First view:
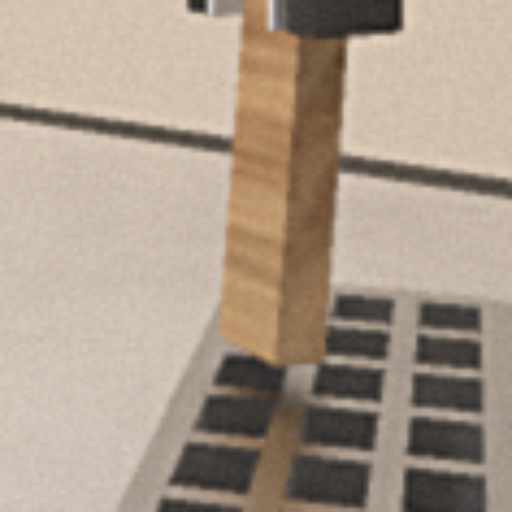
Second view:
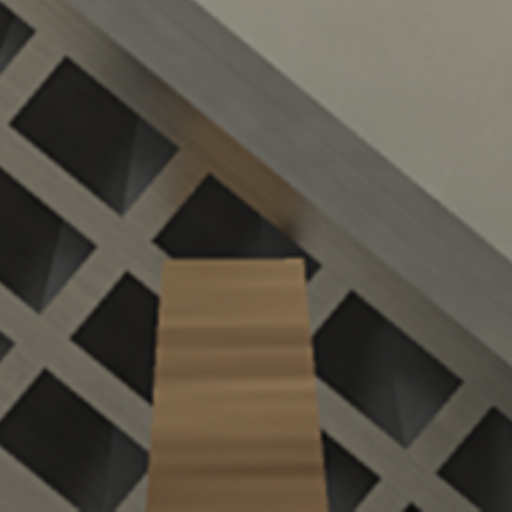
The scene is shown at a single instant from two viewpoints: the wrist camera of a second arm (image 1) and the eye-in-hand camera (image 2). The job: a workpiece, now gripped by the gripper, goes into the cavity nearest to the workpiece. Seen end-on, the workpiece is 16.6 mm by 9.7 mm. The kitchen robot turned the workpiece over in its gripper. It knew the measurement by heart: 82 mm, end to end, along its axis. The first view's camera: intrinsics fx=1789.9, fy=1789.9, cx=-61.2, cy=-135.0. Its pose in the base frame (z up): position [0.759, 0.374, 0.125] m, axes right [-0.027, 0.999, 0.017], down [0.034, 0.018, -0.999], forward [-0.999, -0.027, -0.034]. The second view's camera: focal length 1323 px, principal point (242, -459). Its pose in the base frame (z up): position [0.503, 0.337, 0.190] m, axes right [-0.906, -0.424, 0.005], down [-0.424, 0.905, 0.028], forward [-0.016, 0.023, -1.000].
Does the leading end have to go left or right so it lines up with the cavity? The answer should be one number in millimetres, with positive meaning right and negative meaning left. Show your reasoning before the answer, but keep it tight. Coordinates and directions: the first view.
Leading end at (270, 352), cavity at (251, 371)
Gap along the axis ≈ 3.0 mm
Pushed straight in, it lands at (269, 370)
Its miss has a component of 17.9 px right
Scale that way ≈ 6.13 px/mm
Offset = 17.9 / 6.13 = 2.9 mm
=> -2.9
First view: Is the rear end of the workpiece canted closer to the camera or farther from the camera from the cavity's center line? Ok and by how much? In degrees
3° farther
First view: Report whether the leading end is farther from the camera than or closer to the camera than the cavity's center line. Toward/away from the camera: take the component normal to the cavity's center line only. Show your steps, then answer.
The first view: leading end at (270, 352), cavity at (251, 371)
The second view: leading end at (233, 293), cavity at (236, 253)
Let g be the gap along the axis, d the offset away from the first view's camera, and s the offset to the right in the first view
s ≈ 2.9 mm
In the first view it looks 3.2 mm out along the axis: 0.95 g + 0.3 d = 3.2
In the second view it looks -0.5 mm across the axis (right is positive): 0.83 d - 0.56 s = -0.5
Solving: g = 2.9 mm, d = 1.4 mm
=> farther
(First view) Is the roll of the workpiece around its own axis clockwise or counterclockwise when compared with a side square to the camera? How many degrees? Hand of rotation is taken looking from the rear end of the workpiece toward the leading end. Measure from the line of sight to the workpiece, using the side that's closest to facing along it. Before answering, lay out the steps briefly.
Across its leading end, its midline runs from (249, 353) to (290, 351)
Square to the camera, that would run from (245, 349) to (294, 356)
So it's rolled about 35° counterclockwise
=> 35° counterclockwise
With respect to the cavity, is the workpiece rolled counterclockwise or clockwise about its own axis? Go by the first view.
counterclockwise
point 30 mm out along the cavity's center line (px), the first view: (256, 192)
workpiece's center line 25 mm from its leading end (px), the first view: (281, 202)
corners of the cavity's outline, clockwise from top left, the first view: (225, 352), (290, 359), (280, 392), (211, 384)
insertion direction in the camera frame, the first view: [-0.02, 1.00, 0.03]
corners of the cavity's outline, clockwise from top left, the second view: (209, 171), (323, 265), (264, 334), (150, 241)
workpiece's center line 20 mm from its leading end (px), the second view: (234, 420)
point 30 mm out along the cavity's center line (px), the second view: (237, 425)
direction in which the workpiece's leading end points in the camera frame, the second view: [-0.02, -0.10, 1.00]
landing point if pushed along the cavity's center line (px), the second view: (233, 279)
